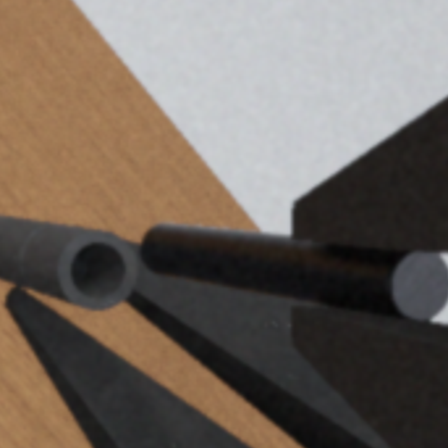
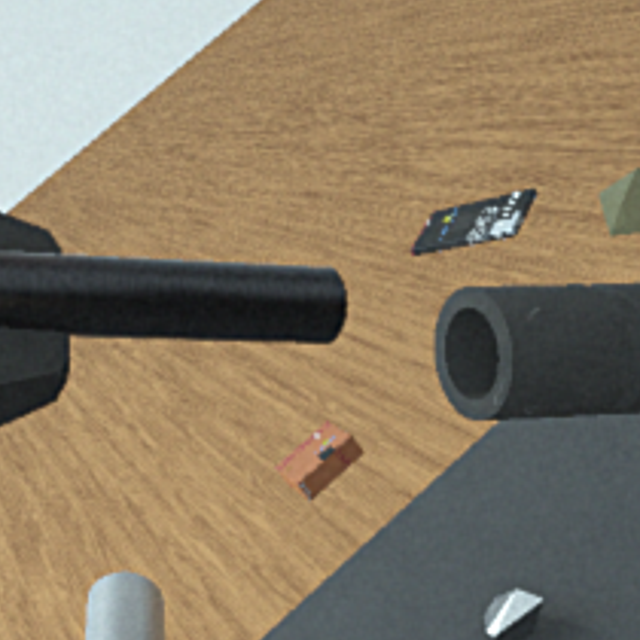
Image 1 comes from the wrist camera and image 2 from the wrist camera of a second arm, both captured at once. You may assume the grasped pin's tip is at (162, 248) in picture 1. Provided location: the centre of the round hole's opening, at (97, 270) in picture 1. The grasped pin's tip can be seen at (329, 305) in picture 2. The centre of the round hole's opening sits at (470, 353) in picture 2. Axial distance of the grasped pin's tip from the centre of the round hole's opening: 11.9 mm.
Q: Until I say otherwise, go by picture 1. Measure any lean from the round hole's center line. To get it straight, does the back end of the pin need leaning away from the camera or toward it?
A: Toward the camera

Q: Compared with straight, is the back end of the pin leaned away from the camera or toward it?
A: Away from the camera

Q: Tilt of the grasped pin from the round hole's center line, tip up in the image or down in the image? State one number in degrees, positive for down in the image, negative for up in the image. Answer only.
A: 1.4

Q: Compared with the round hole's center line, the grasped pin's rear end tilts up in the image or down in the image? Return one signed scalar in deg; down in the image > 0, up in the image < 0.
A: -1.4
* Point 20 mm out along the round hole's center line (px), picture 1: (193, 293)
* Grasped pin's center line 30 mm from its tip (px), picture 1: (408, 283)
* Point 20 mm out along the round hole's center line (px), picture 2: (246, 361)
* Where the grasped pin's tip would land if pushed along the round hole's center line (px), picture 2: (459, 302)
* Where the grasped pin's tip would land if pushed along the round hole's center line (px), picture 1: (108, 239)
